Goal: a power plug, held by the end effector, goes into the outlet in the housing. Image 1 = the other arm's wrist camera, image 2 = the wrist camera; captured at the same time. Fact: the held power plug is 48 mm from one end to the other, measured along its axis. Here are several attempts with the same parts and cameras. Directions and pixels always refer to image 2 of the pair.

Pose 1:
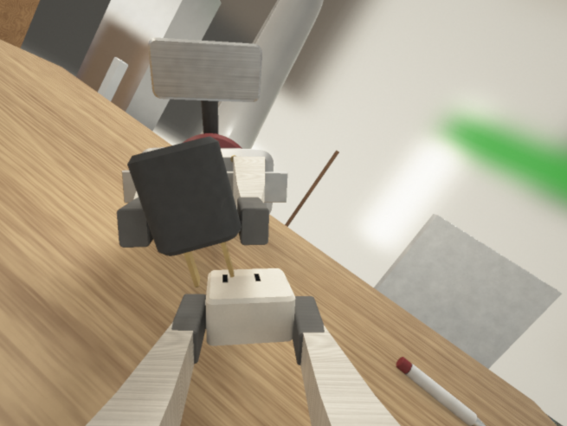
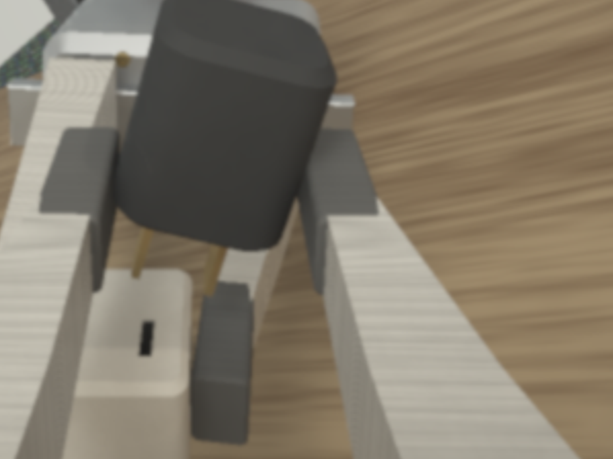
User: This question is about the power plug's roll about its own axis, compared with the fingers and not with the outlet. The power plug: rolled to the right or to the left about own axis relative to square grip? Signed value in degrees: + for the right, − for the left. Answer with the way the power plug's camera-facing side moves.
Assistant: 0
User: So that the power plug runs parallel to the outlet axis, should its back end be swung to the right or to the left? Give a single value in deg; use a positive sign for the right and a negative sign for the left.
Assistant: -15
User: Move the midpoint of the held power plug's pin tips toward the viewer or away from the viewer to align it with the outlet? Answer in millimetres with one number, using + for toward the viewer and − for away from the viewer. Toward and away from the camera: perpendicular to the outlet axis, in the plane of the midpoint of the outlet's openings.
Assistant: 7.6
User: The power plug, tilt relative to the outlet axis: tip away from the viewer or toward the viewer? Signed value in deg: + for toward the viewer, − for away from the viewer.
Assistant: -2
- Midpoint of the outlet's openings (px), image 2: (107, 337)

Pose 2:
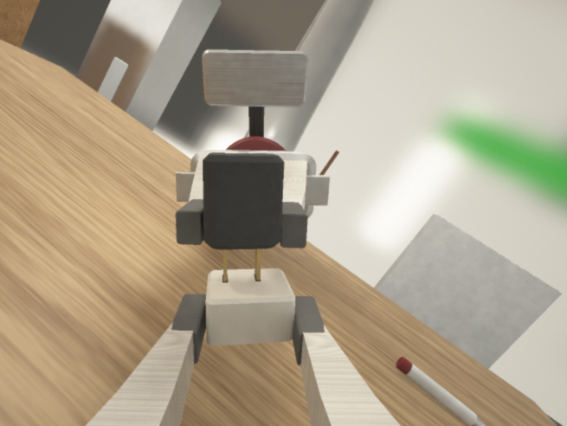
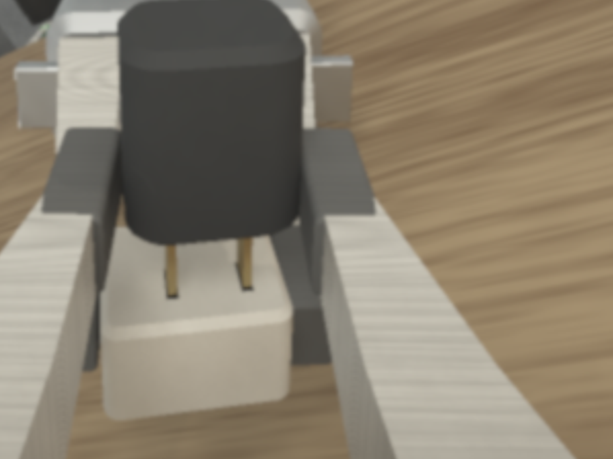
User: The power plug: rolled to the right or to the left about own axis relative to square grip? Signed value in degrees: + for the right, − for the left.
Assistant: 8
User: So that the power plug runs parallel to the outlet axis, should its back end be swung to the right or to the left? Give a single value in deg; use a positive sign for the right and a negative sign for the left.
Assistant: 0
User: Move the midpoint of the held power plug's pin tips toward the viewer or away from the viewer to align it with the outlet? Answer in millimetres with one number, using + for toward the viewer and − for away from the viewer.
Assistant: 0.1
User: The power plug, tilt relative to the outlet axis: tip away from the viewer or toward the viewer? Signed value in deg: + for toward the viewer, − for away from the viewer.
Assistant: 0
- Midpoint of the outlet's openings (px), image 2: (207, 279)

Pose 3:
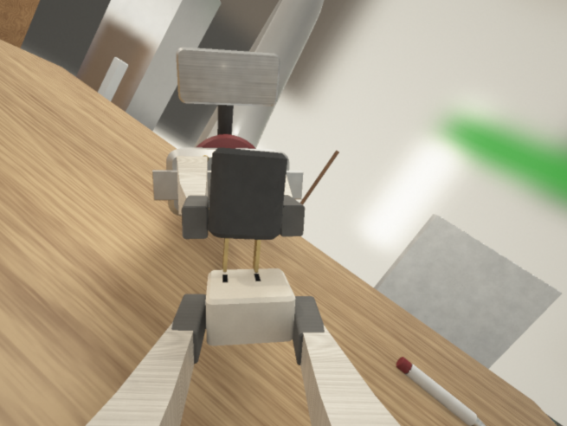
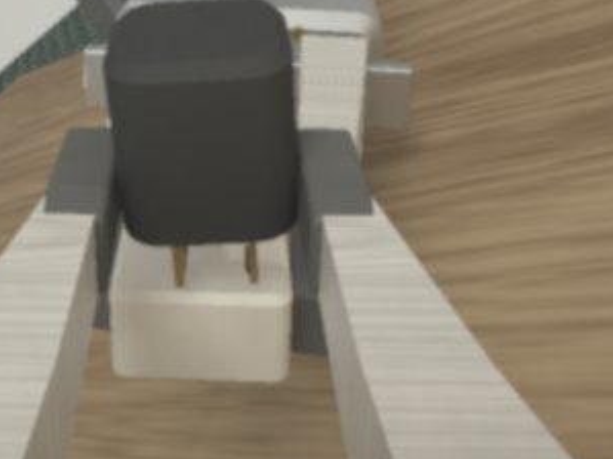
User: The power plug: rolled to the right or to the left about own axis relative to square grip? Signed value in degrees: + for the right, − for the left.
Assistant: 0
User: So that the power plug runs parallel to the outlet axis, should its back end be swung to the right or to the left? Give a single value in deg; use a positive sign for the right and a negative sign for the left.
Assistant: 4
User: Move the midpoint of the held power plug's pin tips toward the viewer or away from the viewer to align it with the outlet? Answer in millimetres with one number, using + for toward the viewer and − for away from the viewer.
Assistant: -4.7
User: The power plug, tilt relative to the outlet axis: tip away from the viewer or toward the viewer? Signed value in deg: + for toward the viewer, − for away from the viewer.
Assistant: -4
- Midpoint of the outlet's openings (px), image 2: (216, 258)

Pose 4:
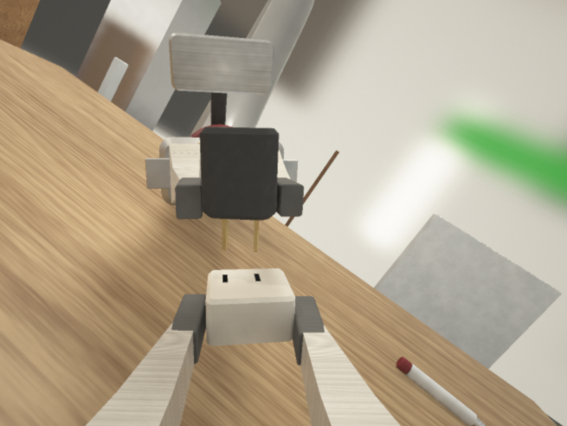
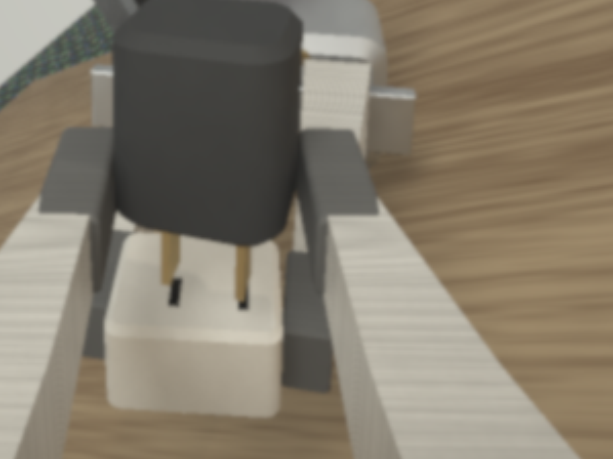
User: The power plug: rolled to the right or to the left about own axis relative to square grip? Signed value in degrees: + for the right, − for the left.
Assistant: -14
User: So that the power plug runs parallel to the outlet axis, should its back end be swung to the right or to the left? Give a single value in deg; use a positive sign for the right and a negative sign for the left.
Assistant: -1
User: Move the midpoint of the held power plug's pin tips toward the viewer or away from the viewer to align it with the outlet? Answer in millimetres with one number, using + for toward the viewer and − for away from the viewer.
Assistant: -7.5
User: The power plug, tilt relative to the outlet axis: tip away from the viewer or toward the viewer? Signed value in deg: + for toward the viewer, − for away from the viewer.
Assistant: 3
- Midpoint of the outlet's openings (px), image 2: (209, 293)

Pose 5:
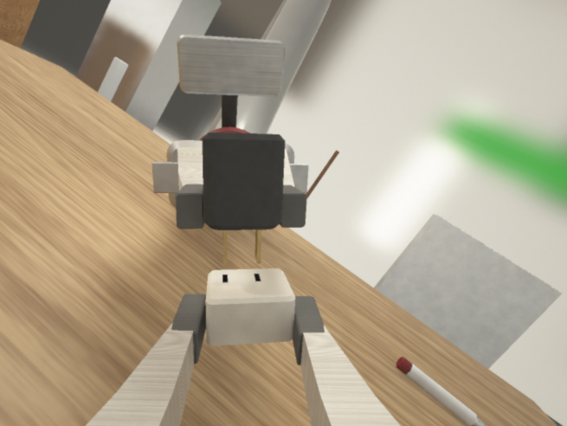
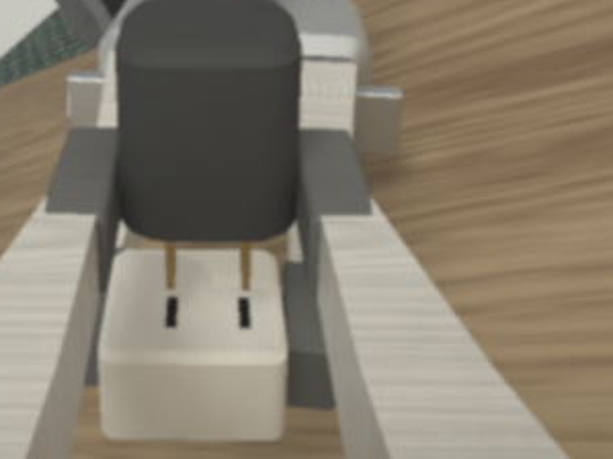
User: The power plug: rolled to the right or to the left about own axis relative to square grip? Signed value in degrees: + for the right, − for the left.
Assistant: 0
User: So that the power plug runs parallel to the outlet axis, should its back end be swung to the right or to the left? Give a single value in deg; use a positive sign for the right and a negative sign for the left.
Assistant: 0
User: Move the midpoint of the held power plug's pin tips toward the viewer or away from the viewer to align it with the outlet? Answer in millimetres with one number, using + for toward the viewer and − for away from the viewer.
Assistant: 0.0
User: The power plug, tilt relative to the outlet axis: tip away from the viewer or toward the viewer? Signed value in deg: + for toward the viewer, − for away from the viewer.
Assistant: 0
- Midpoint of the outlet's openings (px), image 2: (208, 312)
